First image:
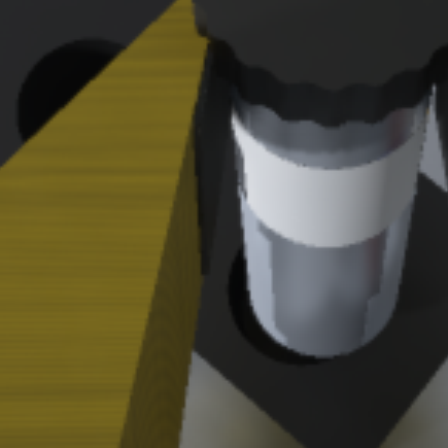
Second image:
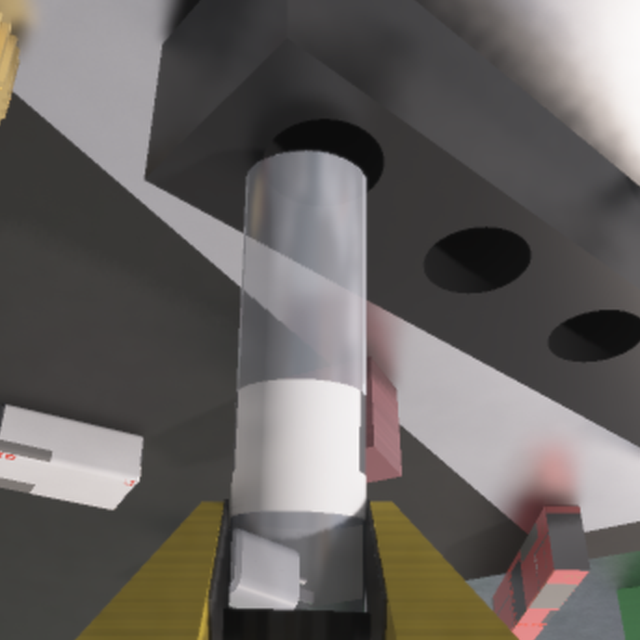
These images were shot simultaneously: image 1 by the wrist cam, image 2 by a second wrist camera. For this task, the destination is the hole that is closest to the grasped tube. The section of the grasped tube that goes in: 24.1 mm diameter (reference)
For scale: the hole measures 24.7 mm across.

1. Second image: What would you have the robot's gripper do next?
Tilt the grasped tube's rear end 15° closer to the camera, pivoting on its tip. Shift the grasped tube 3.5 mm right. Then slide it straight in.
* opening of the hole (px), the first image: [302, 287]
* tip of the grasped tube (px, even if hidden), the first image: [323, 285]
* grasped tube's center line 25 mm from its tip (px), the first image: [325, 223]
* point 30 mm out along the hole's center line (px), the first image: [299, 266]
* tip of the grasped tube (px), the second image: [306, 178]
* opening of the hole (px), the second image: [323, 165]
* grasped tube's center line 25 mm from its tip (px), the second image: [303, 293]
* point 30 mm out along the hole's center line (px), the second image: [324, 282]
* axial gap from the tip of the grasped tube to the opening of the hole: 3.8 mm
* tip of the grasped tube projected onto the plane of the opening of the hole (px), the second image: [306, 164]
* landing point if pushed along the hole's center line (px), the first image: [323, 287]
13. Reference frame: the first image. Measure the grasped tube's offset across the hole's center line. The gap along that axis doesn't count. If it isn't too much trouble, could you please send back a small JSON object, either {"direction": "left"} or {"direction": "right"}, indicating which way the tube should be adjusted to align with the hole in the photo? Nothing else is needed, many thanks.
{"direction": "left"}
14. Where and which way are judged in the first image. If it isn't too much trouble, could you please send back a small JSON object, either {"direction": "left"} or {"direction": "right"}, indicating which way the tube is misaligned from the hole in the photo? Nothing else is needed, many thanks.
{"direction": "right"}
